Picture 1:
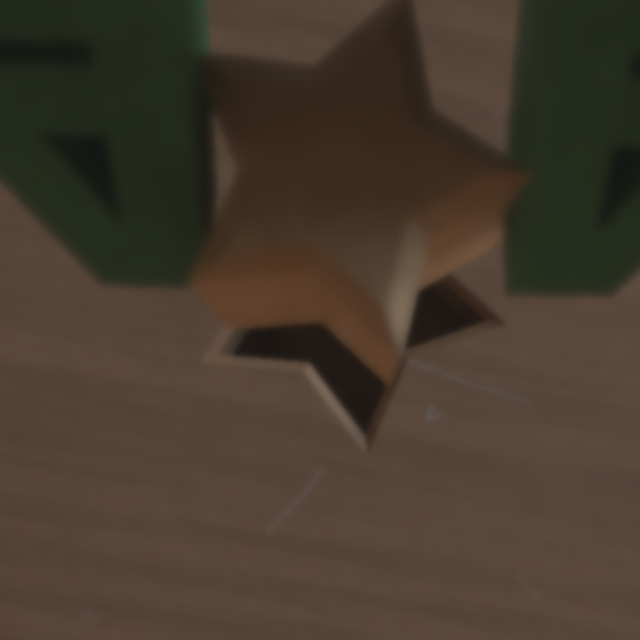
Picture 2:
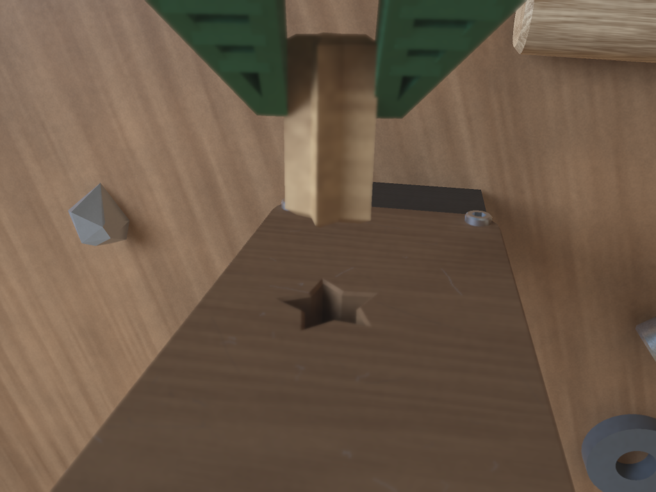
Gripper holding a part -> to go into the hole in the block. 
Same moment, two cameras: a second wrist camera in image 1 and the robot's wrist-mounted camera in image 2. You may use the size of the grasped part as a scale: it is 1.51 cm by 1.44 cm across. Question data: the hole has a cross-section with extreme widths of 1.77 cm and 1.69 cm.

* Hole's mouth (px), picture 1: (346,292)
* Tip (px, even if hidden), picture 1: (347,247)
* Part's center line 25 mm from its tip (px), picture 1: (345,182)
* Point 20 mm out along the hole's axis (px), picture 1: (345,262)
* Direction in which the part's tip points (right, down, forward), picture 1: [-0.01, -0.13, 0.99]
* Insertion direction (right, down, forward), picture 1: [0.00, -0.14, 0.99]
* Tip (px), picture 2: (331,215)
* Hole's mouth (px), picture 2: (329,304)
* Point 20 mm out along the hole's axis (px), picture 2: (331,203)
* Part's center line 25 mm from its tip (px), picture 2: (334,64)
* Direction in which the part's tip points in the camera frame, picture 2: [-0.02, 0.91, 0.41]
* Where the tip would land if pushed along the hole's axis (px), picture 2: (329,306)
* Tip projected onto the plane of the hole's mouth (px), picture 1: (348,277)
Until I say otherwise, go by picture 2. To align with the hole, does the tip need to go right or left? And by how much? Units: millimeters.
Right, 0.1 mm
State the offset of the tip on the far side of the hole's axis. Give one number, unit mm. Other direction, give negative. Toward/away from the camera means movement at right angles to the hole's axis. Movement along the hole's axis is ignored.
-1.0
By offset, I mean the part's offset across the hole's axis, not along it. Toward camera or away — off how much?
1.0 mm toward the camera.
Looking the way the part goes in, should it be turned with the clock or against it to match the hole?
With it
